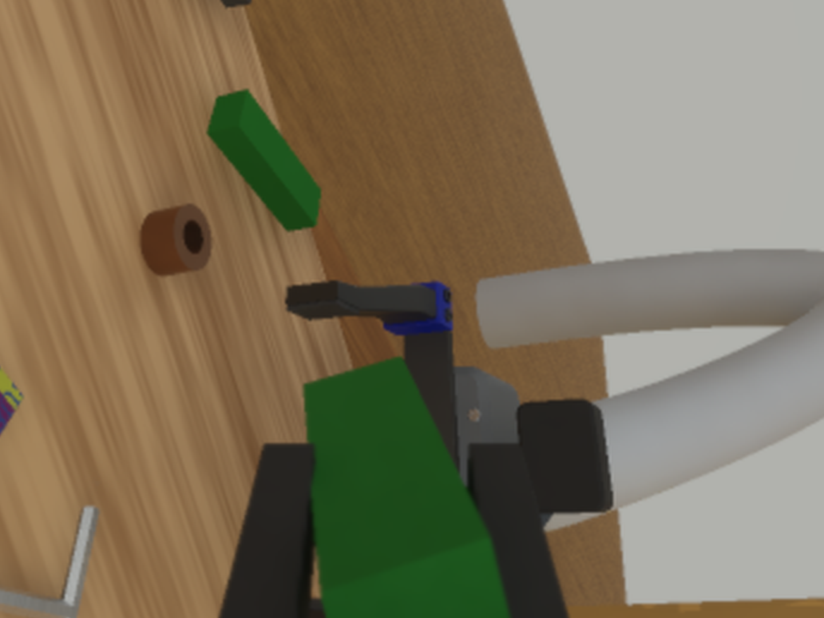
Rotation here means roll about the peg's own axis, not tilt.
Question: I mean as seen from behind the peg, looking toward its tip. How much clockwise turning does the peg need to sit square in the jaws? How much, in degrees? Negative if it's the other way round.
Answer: 14

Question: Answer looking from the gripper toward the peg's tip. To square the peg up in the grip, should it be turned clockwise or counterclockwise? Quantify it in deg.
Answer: clockwise, 14°
